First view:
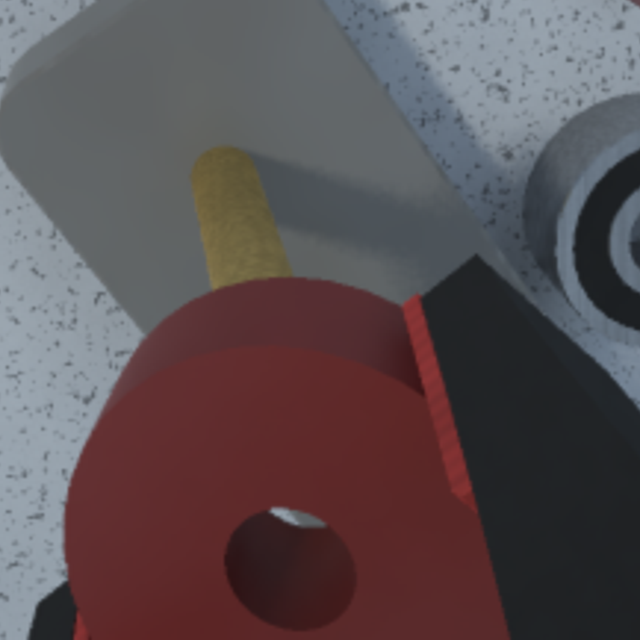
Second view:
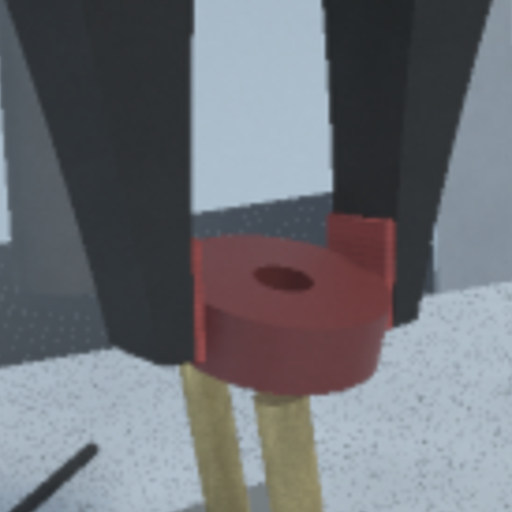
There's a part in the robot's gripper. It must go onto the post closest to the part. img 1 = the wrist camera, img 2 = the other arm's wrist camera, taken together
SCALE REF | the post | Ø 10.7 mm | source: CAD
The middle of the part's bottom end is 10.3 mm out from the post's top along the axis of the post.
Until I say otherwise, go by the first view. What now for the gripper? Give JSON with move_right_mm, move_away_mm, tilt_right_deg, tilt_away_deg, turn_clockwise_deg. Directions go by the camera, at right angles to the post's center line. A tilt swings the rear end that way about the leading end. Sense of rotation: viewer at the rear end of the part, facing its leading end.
{"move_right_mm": -0.1, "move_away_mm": -0.1, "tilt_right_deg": 16, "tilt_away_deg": 7, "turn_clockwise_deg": 0}
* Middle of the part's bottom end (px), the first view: (305, 473)
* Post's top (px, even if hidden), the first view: (285, 405)
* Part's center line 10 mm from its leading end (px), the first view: (293, 546)
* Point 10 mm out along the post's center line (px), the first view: (303, 470)
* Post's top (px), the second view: (280, 394)
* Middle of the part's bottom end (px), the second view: (272, 342)
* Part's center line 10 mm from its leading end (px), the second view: (280, 292)
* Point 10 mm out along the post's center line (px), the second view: (273, 344)
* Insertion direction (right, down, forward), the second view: [0.11, 0.89, 0.44]
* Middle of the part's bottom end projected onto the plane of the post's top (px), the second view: (280, 393)
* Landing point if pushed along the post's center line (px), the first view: (287, 405)
